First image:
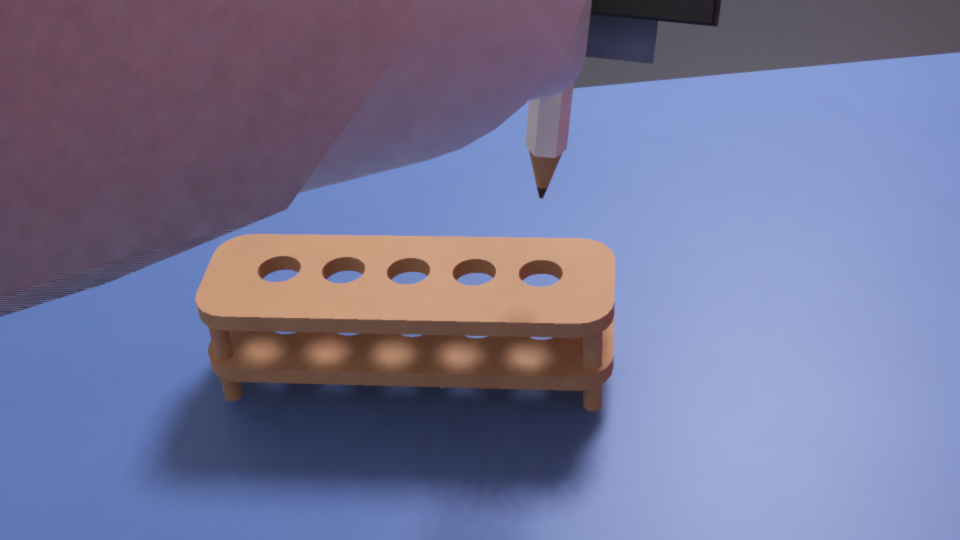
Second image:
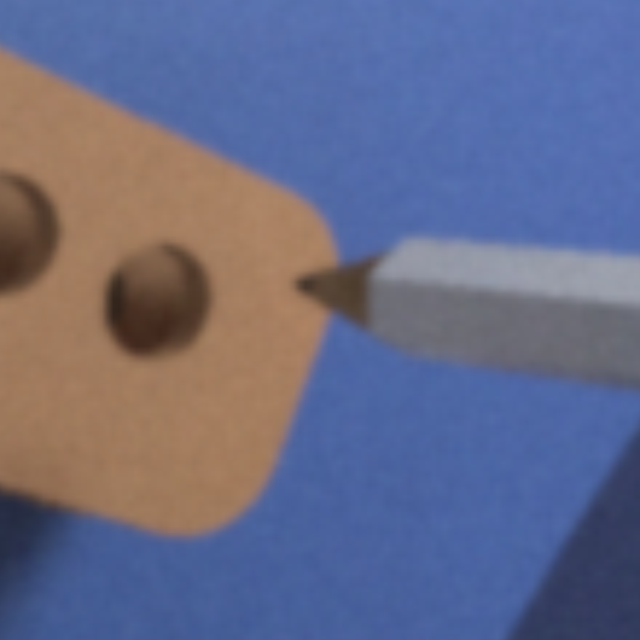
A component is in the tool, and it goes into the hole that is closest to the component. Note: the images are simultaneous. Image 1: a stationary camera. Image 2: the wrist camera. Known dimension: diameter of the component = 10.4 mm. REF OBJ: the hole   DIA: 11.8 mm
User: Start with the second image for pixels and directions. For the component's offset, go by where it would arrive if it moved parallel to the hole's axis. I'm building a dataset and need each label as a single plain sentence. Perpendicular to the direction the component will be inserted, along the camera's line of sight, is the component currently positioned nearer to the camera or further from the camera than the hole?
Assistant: It is positioned further from the camera.

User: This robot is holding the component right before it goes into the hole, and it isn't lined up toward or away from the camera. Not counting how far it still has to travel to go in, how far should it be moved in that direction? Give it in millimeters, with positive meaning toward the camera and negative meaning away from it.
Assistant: +1.3 mm

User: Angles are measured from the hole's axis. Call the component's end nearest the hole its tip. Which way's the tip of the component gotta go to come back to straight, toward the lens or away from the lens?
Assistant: Away

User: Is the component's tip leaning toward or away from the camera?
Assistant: It's leaning toward the camera.

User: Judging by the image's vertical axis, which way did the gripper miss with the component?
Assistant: Up

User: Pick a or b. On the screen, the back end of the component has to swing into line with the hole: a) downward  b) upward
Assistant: b

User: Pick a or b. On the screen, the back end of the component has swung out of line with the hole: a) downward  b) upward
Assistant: a

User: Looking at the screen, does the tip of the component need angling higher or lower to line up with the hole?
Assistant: Lower
